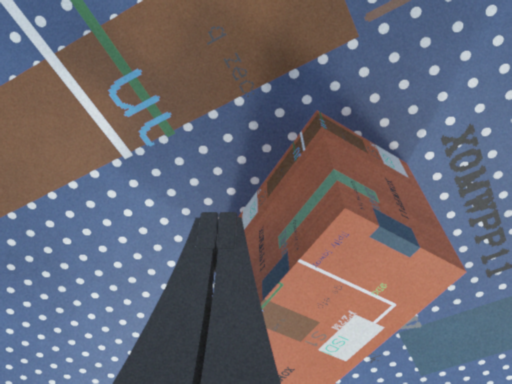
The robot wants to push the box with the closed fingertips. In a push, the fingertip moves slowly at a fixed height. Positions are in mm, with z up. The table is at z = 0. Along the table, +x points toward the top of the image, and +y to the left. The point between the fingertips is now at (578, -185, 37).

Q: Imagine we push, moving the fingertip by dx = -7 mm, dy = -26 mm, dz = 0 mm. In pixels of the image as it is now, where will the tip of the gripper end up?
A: (302, 240)

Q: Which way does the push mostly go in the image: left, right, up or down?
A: right

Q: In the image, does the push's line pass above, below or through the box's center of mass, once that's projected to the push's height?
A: Above it

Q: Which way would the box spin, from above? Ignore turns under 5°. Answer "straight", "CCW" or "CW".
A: CW

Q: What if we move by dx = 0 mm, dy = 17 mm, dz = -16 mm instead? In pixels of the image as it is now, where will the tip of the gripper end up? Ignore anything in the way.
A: (170, 194)

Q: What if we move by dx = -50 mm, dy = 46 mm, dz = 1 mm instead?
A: (98, 335)
